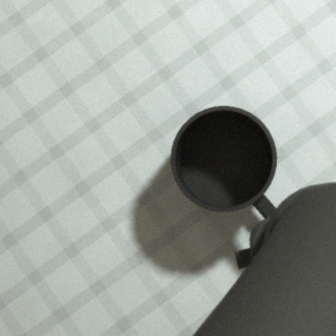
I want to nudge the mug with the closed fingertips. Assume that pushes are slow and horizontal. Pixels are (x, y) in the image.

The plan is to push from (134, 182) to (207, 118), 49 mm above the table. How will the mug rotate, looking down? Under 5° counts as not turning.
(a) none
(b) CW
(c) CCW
b
